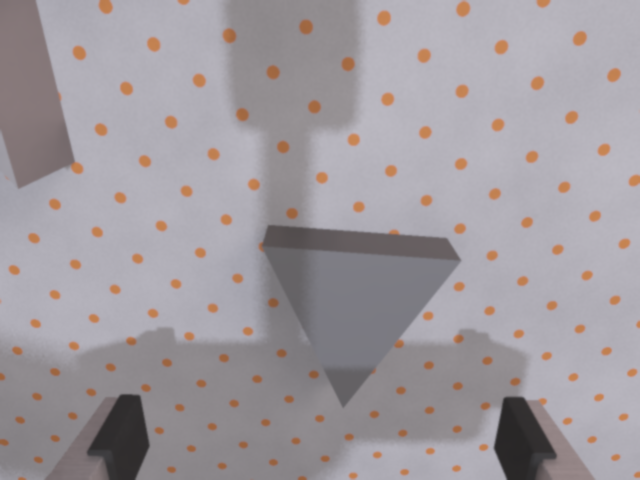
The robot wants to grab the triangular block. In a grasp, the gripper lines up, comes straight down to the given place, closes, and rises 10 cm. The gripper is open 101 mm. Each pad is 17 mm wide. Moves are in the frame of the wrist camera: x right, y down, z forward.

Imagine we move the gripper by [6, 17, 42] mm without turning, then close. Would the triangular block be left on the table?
Yes.

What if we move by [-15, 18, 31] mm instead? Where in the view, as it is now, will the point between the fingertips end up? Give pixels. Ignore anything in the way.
[277, 440]

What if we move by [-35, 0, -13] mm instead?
[186, 441]
